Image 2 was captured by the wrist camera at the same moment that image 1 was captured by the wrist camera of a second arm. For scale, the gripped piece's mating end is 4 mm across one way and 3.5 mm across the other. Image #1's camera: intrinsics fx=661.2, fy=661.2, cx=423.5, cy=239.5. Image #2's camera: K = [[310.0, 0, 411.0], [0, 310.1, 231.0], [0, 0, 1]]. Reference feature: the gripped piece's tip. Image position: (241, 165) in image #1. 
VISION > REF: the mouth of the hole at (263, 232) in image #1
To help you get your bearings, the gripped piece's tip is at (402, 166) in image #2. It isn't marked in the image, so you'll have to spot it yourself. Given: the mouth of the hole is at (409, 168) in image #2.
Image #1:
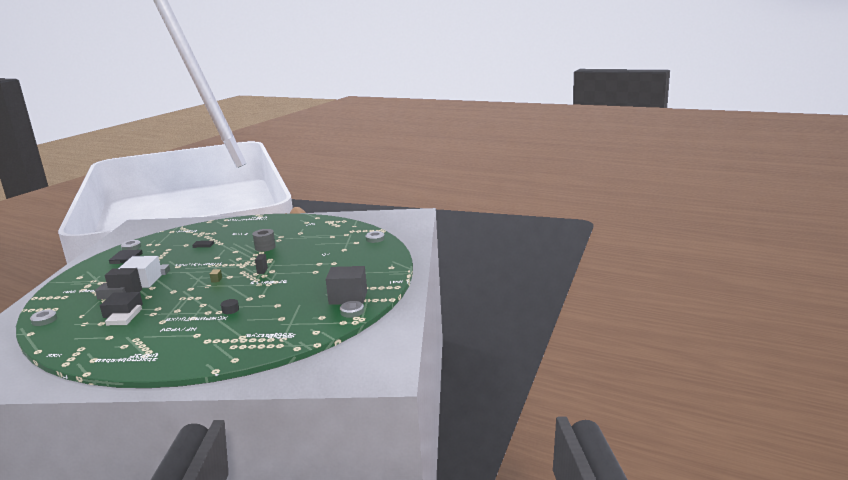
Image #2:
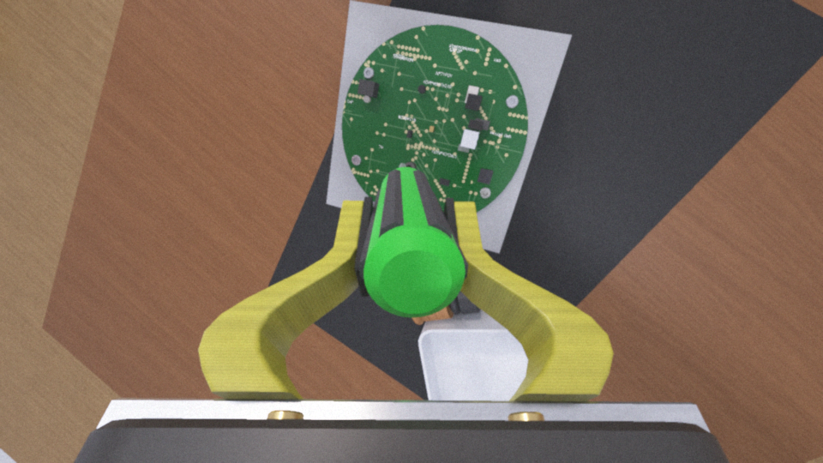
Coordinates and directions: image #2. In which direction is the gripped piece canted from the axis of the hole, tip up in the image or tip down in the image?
up
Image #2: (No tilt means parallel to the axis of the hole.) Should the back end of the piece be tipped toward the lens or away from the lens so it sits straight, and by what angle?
Away from the lens, 15.2°
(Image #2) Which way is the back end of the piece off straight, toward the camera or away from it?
Toward the camera, by 15.2°.
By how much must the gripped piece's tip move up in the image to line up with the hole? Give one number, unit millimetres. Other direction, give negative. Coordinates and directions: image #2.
-2
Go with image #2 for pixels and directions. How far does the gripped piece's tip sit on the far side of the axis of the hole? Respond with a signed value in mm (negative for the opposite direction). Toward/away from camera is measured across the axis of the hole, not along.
-4
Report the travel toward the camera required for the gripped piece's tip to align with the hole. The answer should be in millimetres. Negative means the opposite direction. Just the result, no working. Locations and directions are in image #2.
-4
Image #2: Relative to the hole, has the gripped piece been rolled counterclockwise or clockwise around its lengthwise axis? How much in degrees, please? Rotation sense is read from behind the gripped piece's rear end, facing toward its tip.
Unclear from this view: probably between 14.0 deg clockwise and 24.0 deg counterclockwise. A closer look or another angle would help.
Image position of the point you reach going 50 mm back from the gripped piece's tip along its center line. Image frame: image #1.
(170, 20)
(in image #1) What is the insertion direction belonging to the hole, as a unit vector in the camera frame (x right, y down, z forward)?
[0.06, 0.93, 0.37]
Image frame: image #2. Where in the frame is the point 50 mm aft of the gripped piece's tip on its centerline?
(404, 184)
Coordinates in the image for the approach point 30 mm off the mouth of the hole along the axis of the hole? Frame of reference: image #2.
(395, 172)
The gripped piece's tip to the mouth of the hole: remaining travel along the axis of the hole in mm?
26 mm
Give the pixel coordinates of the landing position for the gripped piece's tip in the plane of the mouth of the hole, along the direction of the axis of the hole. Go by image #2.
(413, 162)
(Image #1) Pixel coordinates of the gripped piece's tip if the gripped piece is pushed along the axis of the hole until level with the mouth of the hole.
(253, 237)
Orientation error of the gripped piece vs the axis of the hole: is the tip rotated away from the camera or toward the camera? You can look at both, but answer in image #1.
toward
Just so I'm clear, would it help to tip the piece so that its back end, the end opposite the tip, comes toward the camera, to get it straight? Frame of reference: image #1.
Yes
